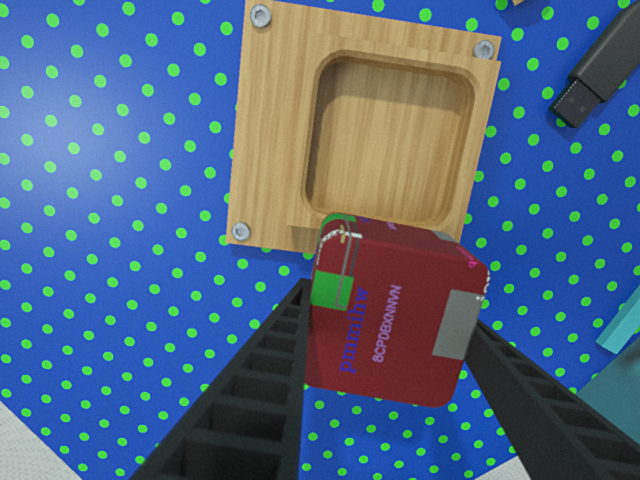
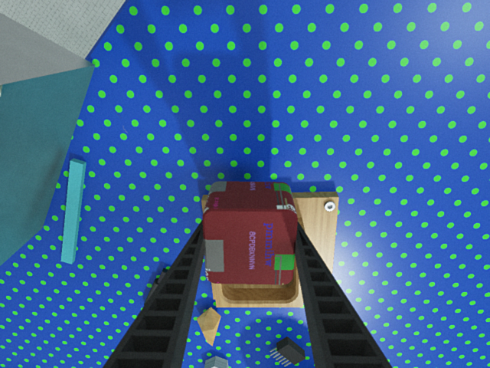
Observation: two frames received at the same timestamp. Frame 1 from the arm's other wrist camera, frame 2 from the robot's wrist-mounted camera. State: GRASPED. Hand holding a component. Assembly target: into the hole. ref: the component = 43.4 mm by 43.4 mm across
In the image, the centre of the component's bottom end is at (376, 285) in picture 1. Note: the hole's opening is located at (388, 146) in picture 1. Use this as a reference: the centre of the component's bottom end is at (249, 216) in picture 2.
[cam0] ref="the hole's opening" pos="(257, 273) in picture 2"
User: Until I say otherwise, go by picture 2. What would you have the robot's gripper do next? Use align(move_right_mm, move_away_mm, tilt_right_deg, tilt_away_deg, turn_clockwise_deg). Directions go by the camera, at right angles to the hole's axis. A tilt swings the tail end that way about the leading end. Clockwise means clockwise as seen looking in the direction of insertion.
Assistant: align(5.9, 43.9, -2, 0, -3)
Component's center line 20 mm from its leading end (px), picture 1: (384, 309)
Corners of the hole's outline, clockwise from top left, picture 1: (322, 51), (482, 75), (447, 231), (301, 212)
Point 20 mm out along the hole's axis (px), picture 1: (401, 149)
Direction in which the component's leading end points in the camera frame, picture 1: [0.01, -0.27, 0.96]
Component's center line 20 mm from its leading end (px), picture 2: (249, 236)
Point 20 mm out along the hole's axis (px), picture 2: (257, 296)
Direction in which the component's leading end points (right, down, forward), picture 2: [0.02, -0.43, 0.90]
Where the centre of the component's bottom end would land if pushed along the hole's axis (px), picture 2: (250, 212)
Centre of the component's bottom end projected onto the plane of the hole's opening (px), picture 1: (374, 280)
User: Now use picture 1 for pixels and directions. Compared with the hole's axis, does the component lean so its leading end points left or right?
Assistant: Right
